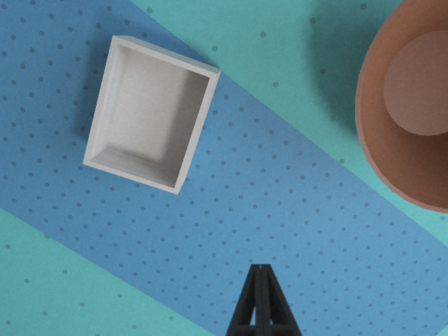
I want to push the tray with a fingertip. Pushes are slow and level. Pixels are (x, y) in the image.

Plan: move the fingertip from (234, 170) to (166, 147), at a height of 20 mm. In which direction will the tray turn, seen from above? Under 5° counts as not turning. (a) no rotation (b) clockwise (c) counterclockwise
b
